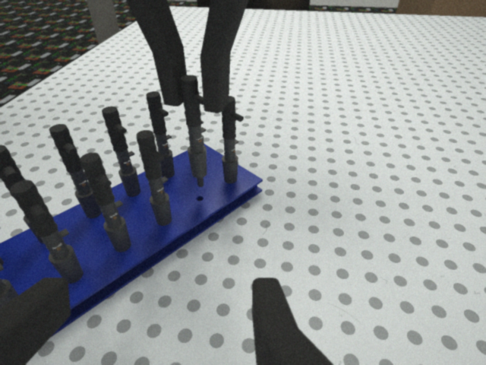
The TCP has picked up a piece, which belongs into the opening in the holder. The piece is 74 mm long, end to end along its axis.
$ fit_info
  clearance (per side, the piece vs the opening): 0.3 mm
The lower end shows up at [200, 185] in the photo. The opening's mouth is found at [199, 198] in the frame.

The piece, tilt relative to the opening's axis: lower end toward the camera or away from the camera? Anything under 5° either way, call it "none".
none

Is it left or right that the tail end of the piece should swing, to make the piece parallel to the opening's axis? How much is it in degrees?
0.0°

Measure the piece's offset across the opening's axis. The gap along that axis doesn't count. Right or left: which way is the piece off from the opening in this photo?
It's off to the right.
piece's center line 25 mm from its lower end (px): [197, 154]
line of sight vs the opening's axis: 47.6°
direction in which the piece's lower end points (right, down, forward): [0.00, 0.77, 0.64]
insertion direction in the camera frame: [0.00, 0.77, 0.64]
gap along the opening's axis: 11.0 mm
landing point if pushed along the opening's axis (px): [202, 197]
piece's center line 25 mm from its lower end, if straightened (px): [197, 154]
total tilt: 0.0°
